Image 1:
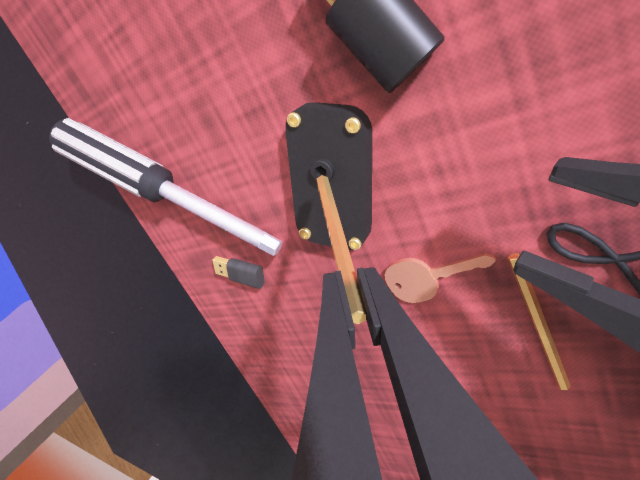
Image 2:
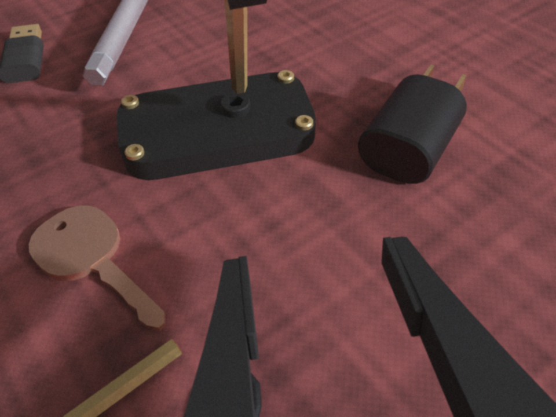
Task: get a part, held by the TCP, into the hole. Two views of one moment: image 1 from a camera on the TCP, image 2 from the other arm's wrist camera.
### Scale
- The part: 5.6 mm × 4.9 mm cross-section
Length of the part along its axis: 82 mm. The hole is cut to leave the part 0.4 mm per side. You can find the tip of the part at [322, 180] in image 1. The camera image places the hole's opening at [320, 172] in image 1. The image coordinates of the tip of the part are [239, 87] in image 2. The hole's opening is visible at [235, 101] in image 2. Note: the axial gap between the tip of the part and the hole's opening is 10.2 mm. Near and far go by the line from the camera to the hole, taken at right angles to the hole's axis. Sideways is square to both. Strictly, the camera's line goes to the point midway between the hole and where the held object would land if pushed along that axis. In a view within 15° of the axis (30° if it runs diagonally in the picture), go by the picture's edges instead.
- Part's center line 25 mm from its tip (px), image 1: [330, 211]
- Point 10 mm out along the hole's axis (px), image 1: [311, 181]
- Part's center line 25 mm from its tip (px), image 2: [238, 56]
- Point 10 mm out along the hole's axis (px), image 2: [232, 78]
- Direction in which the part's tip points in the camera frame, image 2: [-0.05, 0.15, 0.99]
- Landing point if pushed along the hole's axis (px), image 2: [241, 109]
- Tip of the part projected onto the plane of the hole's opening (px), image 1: [331, 170]

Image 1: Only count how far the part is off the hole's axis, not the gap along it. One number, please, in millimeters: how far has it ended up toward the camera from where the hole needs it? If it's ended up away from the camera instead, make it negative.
+4.8 mm

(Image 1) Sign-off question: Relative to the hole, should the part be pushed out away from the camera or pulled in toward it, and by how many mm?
Out away from the camera, 4.8 mm

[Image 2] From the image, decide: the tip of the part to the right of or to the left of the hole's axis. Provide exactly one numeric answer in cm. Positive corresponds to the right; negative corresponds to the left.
0.21

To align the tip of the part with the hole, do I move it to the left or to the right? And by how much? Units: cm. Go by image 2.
0.21 cm left
